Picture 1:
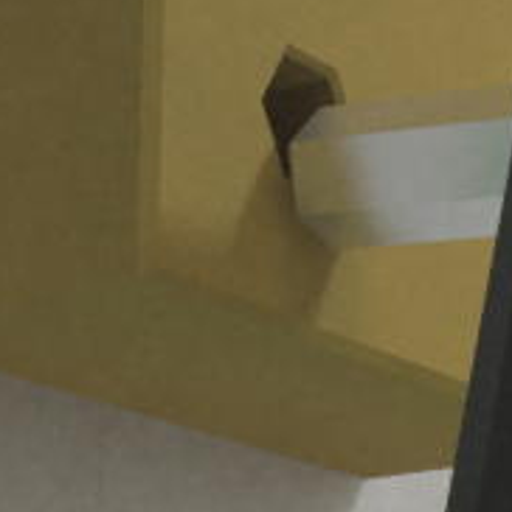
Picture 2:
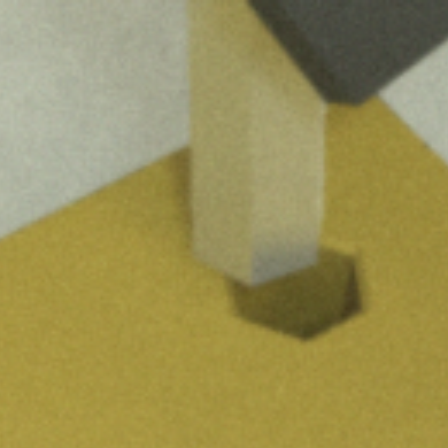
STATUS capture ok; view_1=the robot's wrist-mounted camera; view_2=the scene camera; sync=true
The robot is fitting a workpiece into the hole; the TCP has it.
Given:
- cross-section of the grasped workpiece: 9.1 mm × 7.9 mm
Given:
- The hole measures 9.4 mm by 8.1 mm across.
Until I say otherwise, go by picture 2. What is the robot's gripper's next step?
Tilt the workpiece's tail end 6° right, pivoting on its leading end. Roll it 12° counterclockwise, as seen from its tail end. Shift the workpiece 2.9 mm right and 2.6 mm toward the camera. Then guide it straight in.
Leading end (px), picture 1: (320, 179)
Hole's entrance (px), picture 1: (311, 123)
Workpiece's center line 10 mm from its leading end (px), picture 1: (453, 165)
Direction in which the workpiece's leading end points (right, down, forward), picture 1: [-0.88, -0.01, 0.47]
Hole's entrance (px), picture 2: (296, 281)
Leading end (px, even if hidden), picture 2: (258, 240)
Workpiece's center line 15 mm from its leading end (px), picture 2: (257, 69)
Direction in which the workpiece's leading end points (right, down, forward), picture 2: [0.14, 0.54, 0.83]
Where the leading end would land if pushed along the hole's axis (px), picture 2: (257, 245)
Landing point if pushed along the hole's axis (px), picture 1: (313, 181)

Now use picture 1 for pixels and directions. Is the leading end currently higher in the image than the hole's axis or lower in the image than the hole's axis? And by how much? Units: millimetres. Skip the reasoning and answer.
Lower, 3.6 mm

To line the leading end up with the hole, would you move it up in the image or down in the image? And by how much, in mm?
Up, 3.6 mm
